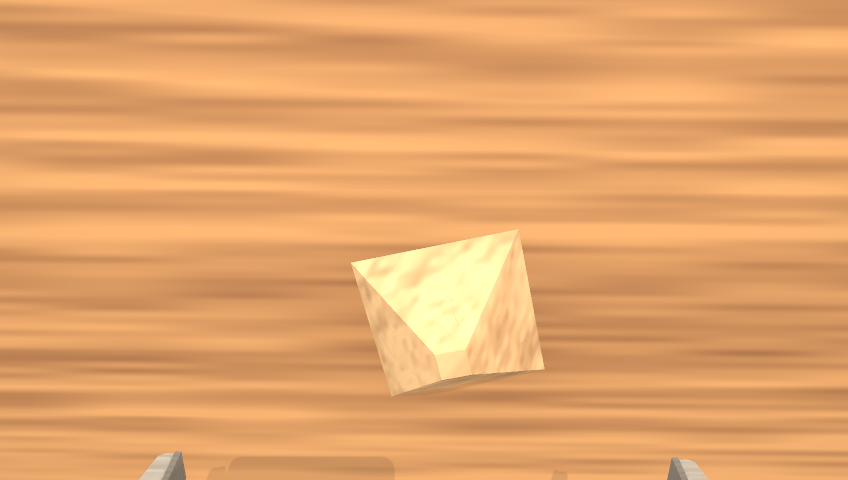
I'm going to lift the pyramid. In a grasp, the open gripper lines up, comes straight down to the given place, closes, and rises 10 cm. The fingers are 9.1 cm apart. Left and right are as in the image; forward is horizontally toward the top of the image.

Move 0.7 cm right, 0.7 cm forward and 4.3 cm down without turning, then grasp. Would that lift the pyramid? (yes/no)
no

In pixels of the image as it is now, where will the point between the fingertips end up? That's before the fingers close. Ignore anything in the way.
(456, 314)

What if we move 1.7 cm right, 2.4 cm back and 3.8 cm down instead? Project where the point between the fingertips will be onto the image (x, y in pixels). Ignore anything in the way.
(494, 429)

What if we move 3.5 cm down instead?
(428, 359)

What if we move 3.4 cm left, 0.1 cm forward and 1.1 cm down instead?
(257, 422)

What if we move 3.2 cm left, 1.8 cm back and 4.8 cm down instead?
(305, 387)
